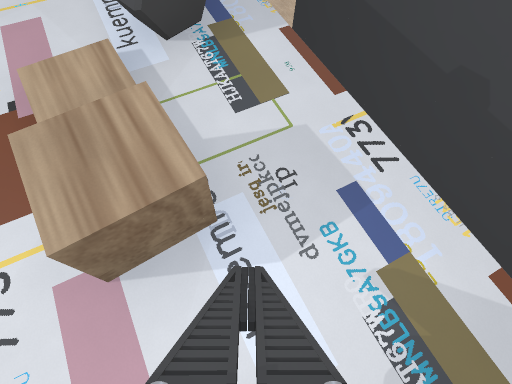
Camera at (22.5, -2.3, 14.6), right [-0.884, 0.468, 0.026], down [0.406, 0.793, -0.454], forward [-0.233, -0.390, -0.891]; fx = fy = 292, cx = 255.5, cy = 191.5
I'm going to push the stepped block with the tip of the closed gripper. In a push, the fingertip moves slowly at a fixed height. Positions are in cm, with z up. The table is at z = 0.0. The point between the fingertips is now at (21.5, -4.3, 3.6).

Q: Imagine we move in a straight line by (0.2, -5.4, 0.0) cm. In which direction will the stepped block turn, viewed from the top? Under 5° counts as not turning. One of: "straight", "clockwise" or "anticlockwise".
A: anticlockwise

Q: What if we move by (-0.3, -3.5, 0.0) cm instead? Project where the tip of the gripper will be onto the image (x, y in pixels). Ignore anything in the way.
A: (215, 192)

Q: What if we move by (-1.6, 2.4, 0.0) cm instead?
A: (321, 312)
